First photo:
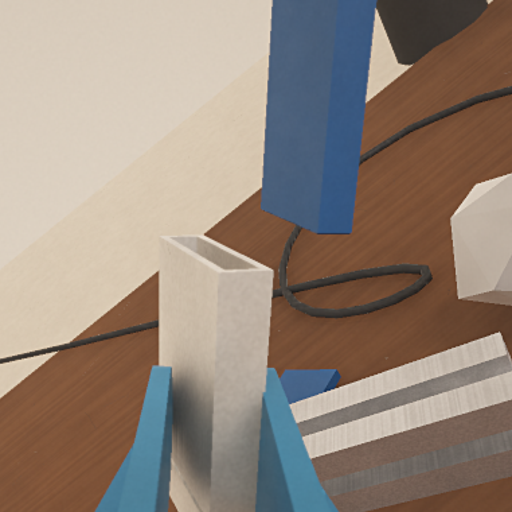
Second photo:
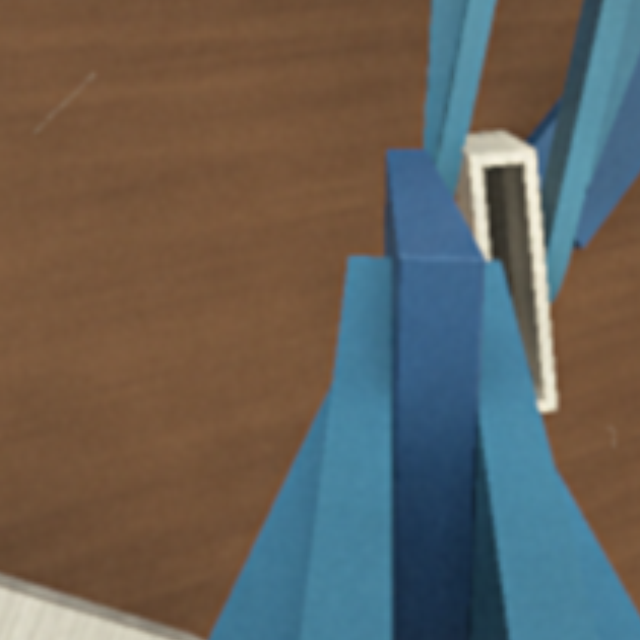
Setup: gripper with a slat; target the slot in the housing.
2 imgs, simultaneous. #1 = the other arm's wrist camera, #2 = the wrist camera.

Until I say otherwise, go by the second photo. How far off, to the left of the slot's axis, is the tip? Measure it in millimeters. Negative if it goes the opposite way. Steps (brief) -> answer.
Tip at (402, 271), slot at (513, 284)
Gap along the axis ≈ 4.6 mm
Pushed straight in, it lands at (402, 266)
Its miss has a component of 111.9 px to the left
Scale that way ≈ 8.49 px/mm
Offset = 111.9 / 8.49 = 13.2 mm
Final answer: 13.2
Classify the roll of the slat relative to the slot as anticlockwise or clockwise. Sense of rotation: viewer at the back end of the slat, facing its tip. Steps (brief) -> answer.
Across its tip, its midline runs from (382, 271) to (422, 272)
Matched to the slot, that would run from (382, 273) to (422, 269)
So it's rolled about 7° clockwise
Final answer: Clockwise
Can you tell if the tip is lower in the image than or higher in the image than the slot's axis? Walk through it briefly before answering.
Tip at (402, 271), slot at (513, 284)
Gap along the axis ≈ 4.6 mm
Pushed straight in, it lands at (402, 266)
Its miss has a component of 18.3 px toward the top of the picture
Scale that way ≈ 8.4 px/mm
Offset = 18.3 / 8.4 = 2.2 mm
Final answer: Higher
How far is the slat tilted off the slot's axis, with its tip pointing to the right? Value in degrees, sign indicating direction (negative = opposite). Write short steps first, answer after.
Tip at (402, 271)
50 mm back along its center line: (413, 359)
If it were straight, that would be at (411, 358)
The difference has a component of 2.6 px to the right
At about 12.3 px/mm, that's 2.6 / 12.3 = 0.2 mm
Its back end leans asin(0.2 / 50) = 0° that way
Final answer: 0
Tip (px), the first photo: (300, 220)
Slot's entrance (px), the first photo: (209, 250)
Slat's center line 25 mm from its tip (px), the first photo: (315, 26)
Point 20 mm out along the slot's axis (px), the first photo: (213, 104)
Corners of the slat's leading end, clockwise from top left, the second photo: (386, 148), (426, 149), (418, 391), (379, 390)
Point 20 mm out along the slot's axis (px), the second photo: (530, 313)
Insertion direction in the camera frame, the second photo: [0.01, -0.14, 0.99]
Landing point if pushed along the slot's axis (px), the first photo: (297, 251)
